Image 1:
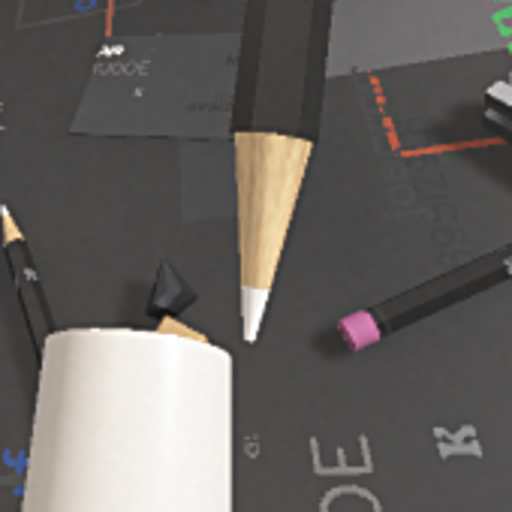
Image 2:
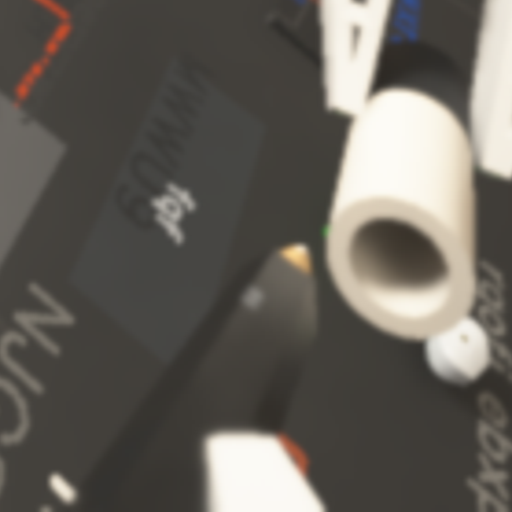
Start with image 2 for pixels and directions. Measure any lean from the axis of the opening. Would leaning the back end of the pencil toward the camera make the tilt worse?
Yes
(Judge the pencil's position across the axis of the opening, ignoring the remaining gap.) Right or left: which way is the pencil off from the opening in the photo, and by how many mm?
Left, 12.2 mm
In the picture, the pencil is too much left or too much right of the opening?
Too much left
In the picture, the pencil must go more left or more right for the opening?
More right
